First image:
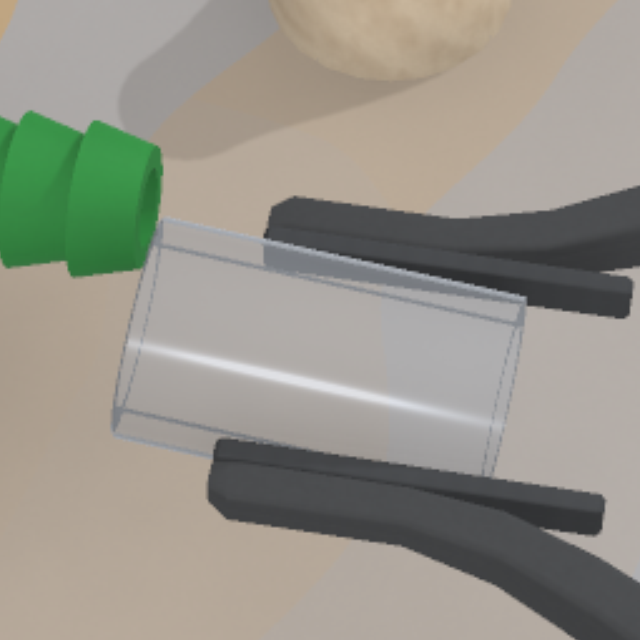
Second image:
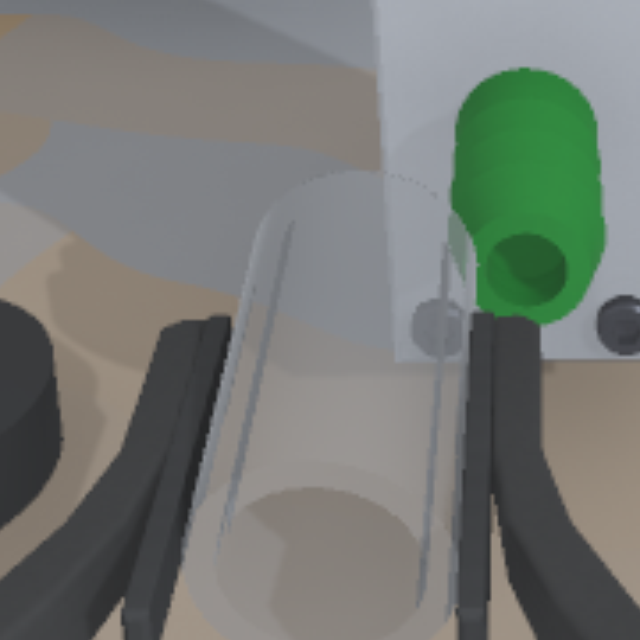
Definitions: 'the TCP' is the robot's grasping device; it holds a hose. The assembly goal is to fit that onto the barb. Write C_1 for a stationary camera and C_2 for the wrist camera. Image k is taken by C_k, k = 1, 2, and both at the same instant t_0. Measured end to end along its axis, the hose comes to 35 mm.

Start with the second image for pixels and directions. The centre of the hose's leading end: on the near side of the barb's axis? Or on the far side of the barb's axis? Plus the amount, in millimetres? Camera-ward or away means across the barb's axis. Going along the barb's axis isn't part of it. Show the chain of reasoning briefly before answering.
The second image: leading end at [365, 262], barb at [526, 270]
The first image: leading end at [137, 326], barb at [148, 207]
Let g be the gap along the axis, d the offset away from the second image's camera, and s the offset to the right in the second image
s ≈ -15.3 mm
In the second image it looks -0.5 mm out along the axis: 0.54 g + 0.84 d + 0.07 s = -0.5
In the first image it looks 0.6 mm out along the axis: 0.98 g + 0.14 d + 0.11 s = 0.6
Solving: g = 2.5 mm, d = -0.9 mm
Answer: near side, 0.9 mm

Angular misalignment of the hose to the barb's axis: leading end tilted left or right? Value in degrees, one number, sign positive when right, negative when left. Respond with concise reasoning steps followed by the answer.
Leading end at [365, 262]
30 mm back along its center line: [328, 516]
If it were straight, that would be at [330, 479]
The difference has a component of 0.2 px left
At about 12.82 px/mm, that's 0.2 / 12.82 = 0.0 mm
Its tail end leans asin(0.0 / 30) = 0° that way
Answer: 0

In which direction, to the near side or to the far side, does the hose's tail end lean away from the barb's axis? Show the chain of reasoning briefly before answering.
If it were straight, the hose would be seen about 33° from end-on
It's seen about 39° from end-on
Its tail end leans 39 - 33 = 6° to the far side, so its leading end points to the near side
Answer: far side

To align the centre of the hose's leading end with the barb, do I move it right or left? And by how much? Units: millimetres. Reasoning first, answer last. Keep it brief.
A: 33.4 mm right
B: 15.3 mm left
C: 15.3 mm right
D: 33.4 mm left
Leading end at [365, 262], barb at [526, 270]
Gap along the axis ≈ 2.5 mm
Pushed straight on, it lands at [367, 247]
Its miss has a component of 160.4 px left
Scale that way ≈ 10.46 px/mm
Offset = 160.4 / 10.46 = 15.3 mm
Answer: C
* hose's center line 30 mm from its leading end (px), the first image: [449, 395]
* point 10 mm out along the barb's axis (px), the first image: [248, 221]
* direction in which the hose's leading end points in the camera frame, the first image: [-0.98, -0.22, 0.01]
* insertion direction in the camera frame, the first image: [-0.99, -0.13, 0.10]
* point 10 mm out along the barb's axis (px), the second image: [526, 333]
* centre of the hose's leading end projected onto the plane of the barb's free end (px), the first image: [111, 322]
